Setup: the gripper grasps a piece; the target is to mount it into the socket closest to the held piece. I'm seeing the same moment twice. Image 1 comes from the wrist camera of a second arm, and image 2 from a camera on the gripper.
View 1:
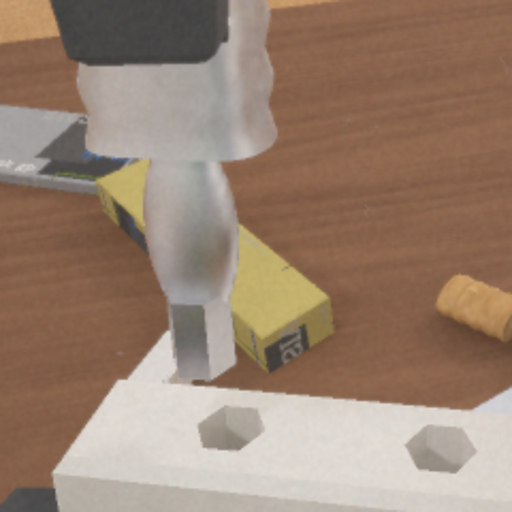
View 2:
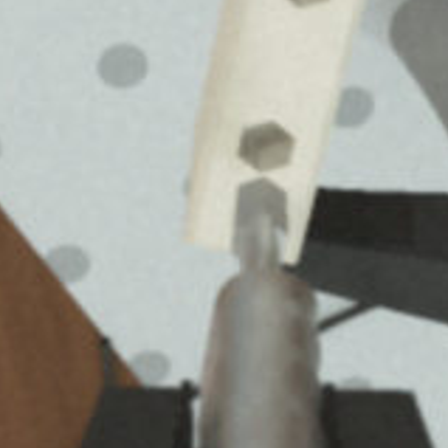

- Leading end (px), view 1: (204,362)
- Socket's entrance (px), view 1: (231,427)
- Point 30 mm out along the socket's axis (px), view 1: (205,176)
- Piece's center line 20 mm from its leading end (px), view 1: (187,192)
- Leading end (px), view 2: (260,199)
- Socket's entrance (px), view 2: (266,147)
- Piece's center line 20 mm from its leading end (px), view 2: (259,309)
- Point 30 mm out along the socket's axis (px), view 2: (267,305)
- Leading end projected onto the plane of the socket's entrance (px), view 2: (260,162)
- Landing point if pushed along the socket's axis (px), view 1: (211,424)

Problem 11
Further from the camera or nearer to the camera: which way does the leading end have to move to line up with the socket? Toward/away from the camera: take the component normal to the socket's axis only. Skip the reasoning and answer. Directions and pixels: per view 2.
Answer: Nearer

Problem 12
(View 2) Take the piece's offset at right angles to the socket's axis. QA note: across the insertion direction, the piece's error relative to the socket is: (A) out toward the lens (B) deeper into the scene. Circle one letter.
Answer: B

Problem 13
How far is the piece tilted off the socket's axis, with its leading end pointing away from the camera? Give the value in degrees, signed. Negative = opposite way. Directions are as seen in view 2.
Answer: 0.5

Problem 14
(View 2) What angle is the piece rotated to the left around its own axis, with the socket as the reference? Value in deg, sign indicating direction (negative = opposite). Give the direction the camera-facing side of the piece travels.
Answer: 2.3

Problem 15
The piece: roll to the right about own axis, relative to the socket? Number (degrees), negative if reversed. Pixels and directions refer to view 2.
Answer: -2.3

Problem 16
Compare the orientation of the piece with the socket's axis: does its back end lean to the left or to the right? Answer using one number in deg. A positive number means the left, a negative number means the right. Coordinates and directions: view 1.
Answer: -0.5
